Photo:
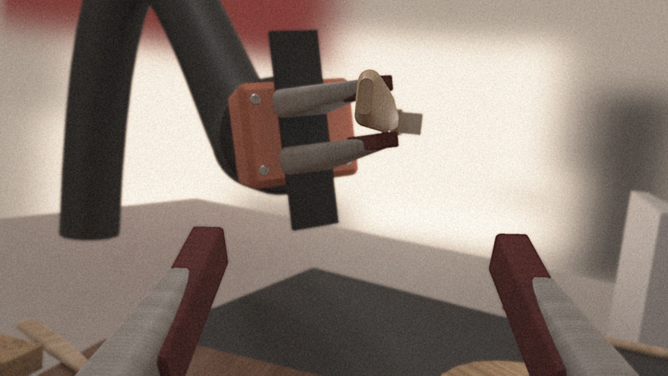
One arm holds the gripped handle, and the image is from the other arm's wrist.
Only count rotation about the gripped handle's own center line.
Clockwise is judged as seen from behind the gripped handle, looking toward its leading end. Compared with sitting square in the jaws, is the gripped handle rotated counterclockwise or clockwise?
Counterclockwise
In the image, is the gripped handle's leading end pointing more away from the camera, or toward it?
Toward
